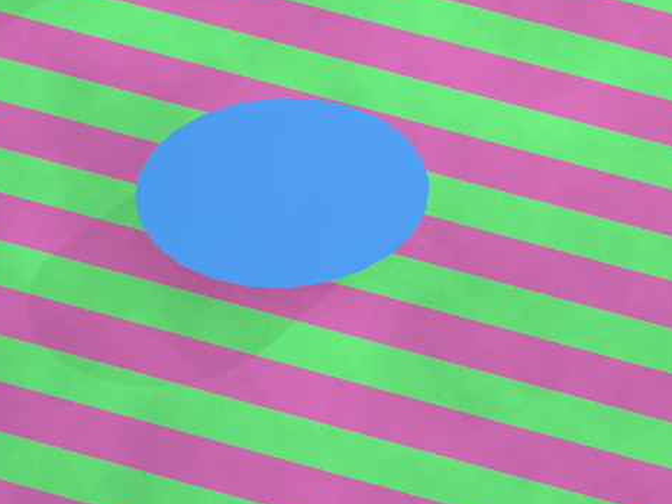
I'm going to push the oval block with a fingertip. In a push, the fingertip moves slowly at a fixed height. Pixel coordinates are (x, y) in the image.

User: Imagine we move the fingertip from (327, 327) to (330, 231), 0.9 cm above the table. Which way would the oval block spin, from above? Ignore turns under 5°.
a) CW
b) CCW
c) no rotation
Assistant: b
